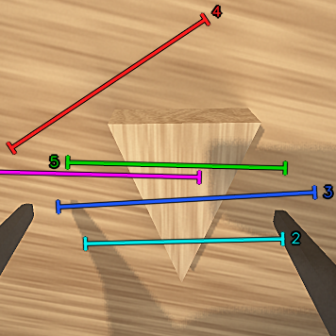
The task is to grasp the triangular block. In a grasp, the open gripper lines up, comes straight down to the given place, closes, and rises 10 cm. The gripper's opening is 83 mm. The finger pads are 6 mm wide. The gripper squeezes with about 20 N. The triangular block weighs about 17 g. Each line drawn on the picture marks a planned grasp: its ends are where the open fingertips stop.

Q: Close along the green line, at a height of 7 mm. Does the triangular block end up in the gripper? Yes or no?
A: Yes
